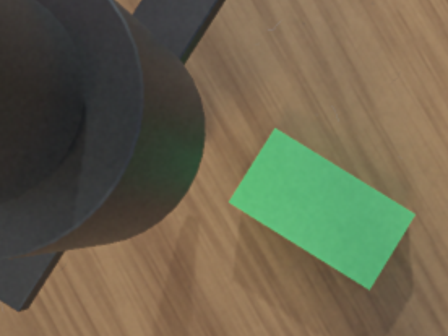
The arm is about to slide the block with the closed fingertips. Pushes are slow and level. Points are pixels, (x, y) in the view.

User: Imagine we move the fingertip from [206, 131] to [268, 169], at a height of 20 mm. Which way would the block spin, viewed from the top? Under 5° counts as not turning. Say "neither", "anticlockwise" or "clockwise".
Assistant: neither
